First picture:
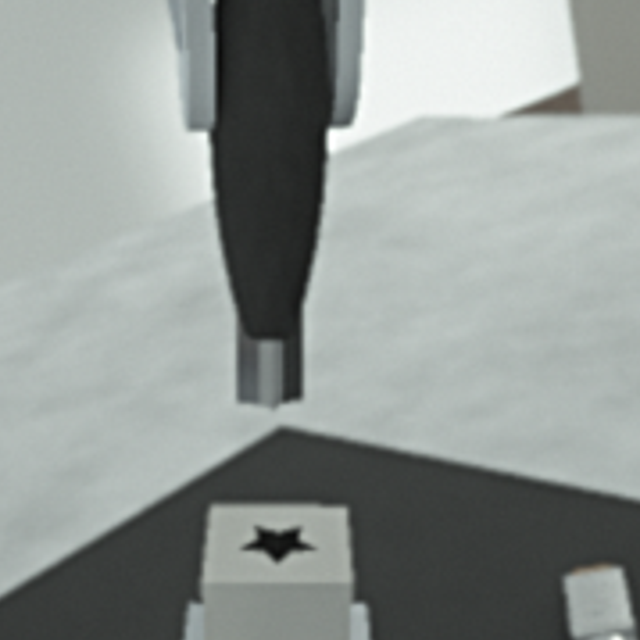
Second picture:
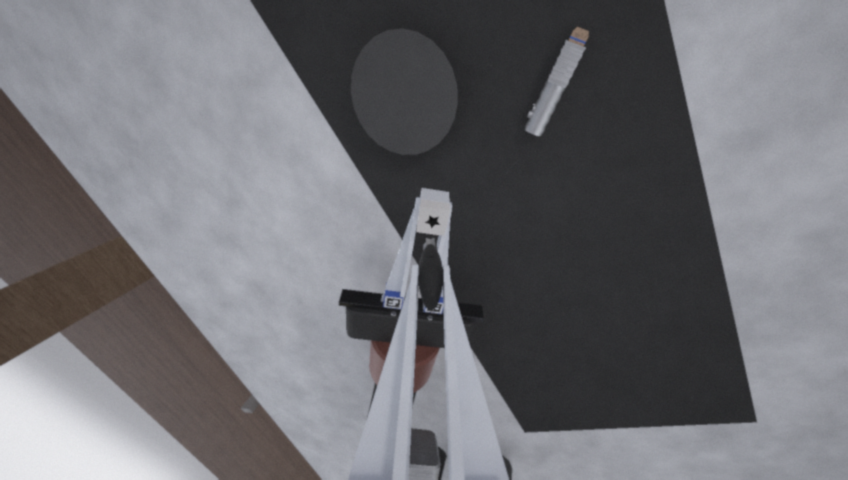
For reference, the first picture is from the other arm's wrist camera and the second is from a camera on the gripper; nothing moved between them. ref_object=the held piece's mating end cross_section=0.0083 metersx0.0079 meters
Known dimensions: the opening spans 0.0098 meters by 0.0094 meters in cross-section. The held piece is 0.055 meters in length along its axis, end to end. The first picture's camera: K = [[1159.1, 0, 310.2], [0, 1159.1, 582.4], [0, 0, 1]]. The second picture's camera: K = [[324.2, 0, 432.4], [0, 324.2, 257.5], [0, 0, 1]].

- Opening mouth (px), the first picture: [278, 542]
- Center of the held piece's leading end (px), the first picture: [268, 399]
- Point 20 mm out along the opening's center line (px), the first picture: [278, 407]
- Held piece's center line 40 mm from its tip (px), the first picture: [268, 44]
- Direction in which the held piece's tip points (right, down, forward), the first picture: [-0.02, 0.88, 0.48]
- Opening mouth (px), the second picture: [432, 221]
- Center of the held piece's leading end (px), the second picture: [430, 242]
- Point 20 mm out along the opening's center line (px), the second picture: [432, 239]
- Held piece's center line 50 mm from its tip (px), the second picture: [430, 296]
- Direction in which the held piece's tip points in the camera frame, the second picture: [-0.01, -0.56, 0.83]
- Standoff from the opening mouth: 21.7 mm
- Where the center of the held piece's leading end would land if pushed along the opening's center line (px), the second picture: [430, 223]
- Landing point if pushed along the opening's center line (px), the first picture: [268, 548]
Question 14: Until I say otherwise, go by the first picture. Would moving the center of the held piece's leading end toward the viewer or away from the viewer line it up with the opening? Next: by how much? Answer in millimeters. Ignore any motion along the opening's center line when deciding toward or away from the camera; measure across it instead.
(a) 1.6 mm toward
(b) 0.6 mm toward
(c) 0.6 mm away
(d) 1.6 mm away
d
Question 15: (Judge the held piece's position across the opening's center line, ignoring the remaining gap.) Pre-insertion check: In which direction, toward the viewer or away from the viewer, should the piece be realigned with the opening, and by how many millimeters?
Away from the viewer, 1.6 mm
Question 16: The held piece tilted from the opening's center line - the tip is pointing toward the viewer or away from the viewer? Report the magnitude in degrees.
Toward, 5°
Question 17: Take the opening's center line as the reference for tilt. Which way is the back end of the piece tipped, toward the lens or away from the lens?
Away from the lens
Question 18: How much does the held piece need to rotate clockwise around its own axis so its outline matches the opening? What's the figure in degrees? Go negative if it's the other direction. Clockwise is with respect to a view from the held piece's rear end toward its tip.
9
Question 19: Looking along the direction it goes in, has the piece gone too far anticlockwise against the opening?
Yes
